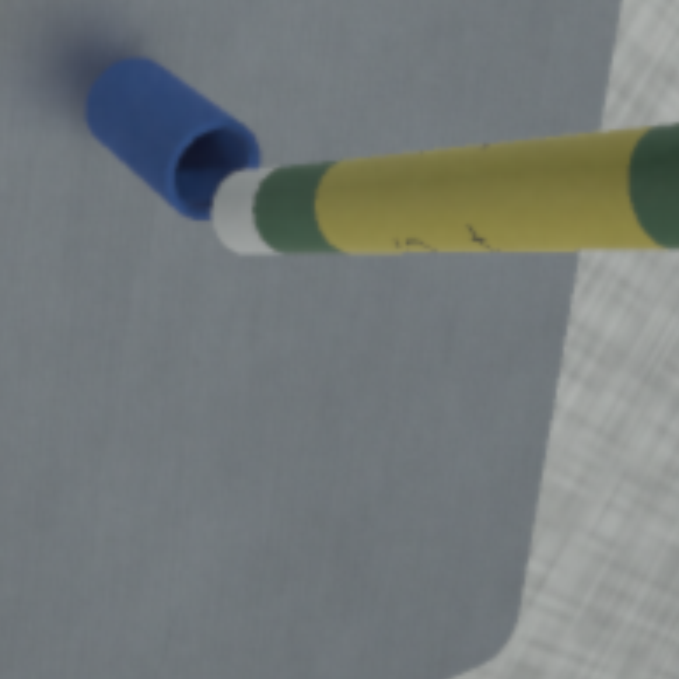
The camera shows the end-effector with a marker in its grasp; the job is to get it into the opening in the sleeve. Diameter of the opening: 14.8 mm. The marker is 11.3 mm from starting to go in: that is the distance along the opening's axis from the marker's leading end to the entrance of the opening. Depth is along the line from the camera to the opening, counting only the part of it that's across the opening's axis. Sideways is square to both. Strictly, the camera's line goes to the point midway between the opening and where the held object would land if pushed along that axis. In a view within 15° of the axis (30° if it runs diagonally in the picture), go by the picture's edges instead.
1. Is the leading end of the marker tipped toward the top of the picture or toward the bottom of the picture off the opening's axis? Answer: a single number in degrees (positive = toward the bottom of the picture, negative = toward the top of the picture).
19

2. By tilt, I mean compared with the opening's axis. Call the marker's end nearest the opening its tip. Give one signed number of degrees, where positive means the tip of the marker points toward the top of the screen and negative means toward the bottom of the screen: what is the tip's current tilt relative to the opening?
-19

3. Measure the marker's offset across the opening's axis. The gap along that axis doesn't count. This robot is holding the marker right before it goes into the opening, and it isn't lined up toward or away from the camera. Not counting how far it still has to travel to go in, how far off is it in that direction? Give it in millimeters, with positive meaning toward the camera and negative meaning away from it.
-2.5 mm

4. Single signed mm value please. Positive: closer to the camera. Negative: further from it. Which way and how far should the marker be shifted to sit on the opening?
2.5

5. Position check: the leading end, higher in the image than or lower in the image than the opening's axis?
lower

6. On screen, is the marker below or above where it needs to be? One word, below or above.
below

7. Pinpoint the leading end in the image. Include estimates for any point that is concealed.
(245, 212)

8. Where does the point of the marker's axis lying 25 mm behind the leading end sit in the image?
(325, 207)

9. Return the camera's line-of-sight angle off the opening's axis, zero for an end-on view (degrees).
37

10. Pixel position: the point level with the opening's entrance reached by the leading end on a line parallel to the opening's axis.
(214, 186)

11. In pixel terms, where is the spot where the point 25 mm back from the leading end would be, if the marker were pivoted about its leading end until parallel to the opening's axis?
(322, 275)

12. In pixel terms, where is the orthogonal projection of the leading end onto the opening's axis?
(244, 194)
